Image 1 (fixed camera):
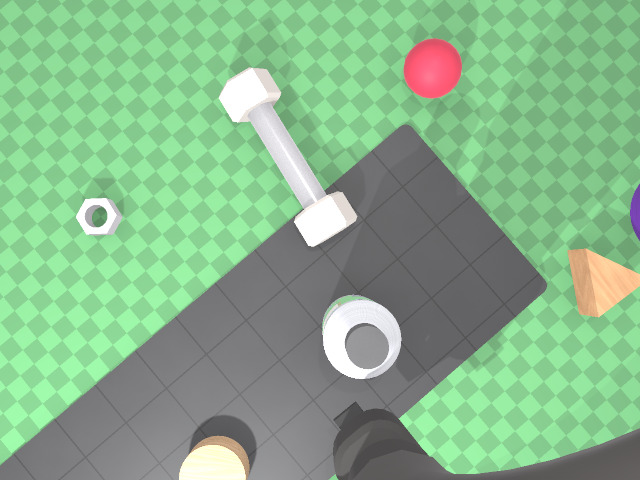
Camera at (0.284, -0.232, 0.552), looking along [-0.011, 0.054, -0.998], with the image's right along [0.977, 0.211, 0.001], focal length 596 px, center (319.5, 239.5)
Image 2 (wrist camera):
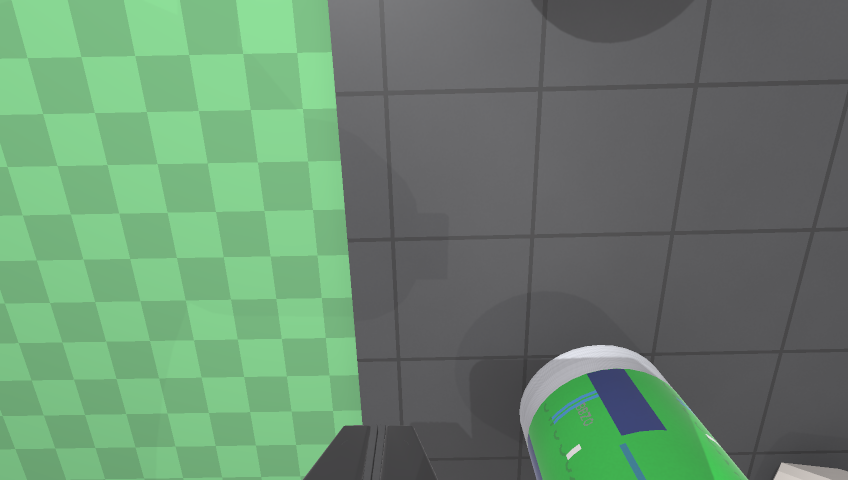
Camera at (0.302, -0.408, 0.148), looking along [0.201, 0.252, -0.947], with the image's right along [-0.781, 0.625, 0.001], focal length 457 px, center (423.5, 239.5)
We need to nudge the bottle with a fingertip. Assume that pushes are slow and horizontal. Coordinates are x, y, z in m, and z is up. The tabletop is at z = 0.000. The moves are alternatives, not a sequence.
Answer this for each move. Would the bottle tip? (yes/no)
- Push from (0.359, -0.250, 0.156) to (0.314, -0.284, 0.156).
yes
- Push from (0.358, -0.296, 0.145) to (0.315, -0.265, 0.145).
yes
